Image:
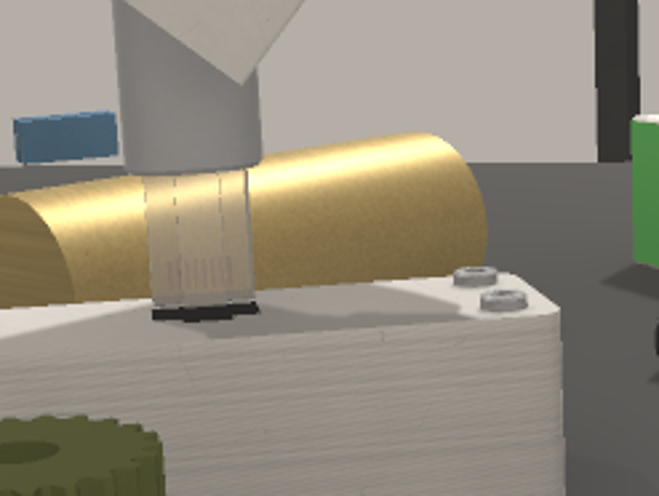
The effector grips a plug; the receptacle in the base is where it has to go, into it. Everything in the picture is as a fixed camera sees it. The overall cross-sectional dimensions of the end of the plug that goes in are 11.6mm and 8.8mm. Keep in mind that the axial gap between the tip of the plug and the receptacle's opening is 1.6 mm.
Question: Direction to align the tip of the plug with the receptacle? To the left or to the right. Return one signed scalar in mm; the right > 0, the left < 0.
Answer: 0.2

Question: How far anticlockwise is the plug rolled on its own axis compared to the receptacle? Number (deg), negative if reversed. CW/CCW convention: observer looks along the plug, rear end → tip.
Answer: 0
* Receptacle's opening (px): [205, 311]
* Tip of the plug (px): [203, 297]
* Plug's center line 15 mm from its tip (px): [193, 168]
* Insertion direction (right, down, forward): [0.07, 0.98, 0.19]
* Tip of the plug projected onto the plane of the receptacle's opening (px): [203, 311]
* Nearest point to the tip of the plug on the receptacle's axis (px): [204, 298]
